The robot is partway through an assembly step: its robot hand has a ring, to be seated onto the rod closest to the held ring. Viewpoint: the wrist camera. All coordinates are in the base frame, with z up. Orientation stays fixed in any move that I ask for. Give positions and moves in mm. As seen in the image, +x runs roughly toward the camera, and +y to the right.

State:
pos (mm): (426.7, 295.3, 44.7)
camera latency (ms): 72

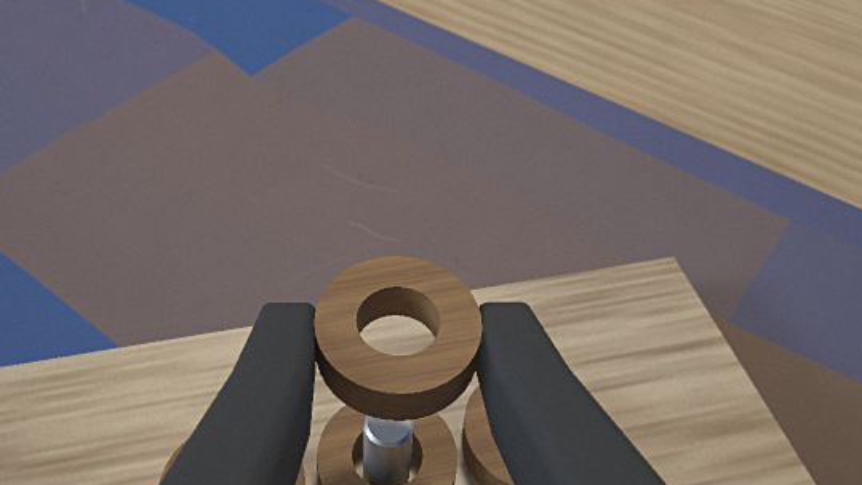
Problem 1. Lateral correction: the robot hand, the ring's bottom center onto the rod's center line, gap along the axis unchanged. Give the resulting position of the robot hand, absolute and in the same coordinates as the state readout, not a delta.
(425.5, 294.8, 44.7)
